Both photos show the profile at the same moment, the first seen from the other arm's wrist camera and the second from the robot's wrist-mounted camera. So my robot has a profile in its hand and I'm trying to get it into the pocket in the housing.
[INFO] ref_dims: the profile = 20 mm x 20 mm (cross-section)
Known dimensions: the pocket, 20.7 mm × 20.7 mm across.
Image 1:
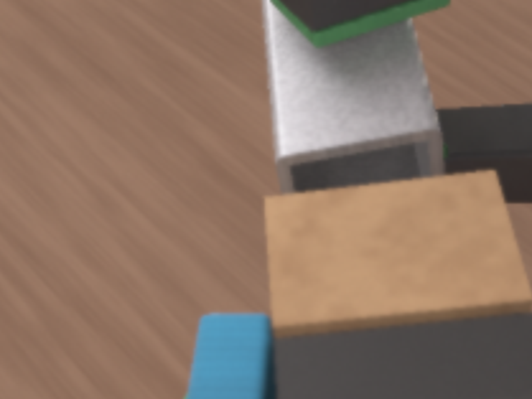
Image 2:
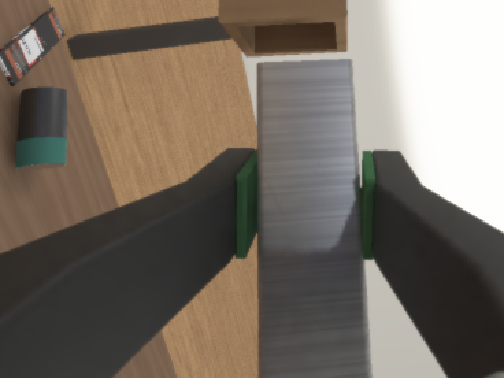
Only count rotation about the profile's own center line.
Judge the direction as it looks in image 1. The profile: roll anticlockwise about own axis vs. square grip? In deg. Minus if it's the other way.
4
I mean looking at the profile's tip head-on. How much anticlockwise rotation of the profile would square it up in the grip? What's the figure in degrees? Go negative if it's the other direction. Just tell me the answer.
-4
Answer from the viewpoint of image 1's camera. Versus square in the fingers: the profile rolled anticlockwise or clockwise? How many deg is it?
Anticlockwise, 4 degrees
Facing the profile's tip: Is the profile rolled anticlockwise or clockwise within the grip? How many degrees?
Anticlockwise, 4 degrees
